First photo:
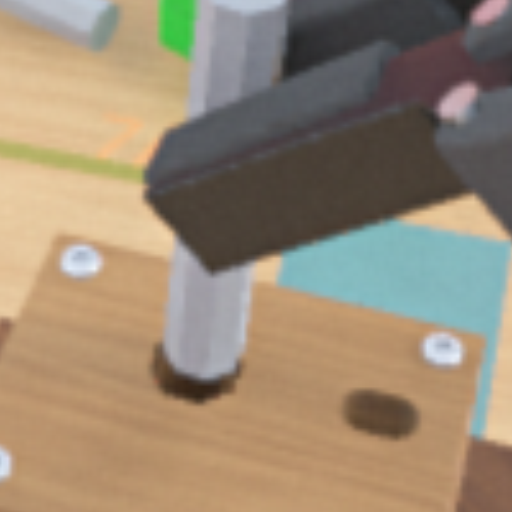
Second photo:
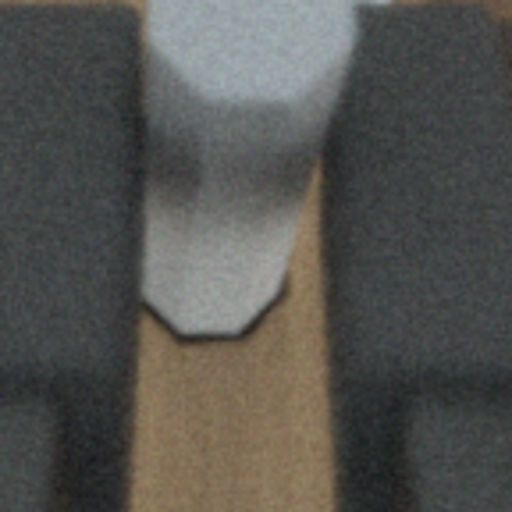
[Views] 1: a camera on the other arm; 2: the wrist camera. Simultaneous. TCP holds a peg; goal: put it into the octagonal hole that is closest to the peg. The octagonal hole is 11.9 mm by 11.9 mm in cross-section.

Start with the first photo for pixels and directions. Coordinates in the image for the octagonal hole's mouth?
[195, 366]
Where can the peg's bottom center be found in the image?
[203, 348]
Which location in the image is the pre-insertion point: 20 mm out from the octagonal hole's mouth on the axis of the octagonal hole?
[201, 267]
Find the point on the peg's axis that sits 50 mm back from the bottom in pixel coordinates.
[235, 77]
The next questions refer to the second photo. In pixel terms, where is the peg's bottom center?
[208, 264]
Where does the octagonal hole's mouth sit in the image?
[208, 265]
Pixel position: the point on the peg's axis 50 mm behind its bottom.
[238, 82]
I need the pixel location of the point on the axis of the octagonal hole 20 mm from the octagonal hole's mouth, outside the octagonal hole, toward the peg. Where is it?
[211, 197]
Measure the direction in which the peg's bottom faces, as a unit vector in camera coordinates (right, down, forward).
[-0.04, 0.31, 0.95]
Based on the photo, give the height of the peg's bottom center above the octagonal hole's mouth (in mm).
4 mm
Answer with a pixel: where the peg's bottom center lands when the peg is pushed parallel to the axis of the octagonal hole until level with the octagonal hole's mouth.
[208, 277]
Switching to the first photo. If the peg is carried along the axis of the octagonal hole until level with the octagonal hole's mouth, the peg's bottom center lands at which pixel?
[202, 368]
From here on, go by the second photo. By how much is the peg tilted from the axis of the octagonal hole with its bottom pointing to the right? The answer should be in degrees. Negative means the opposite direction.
-1
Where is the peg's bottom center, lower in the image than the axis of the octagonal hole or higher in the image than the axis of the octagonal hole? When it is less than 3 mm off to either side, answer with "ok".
ok
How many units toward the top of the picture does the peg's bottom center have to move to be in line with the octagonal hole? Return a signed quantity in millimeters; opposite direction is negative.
+1
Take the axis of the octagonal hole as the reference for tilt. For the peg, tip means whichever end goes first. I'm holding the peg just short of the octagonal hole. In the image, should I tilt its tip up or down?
Down
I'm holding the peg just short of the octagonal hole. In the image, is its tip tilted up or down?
Up
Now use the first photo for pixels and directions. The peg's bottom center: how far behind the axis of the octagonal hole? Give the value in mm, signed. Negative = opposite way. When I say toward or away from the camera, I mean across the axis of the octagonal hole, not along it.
0
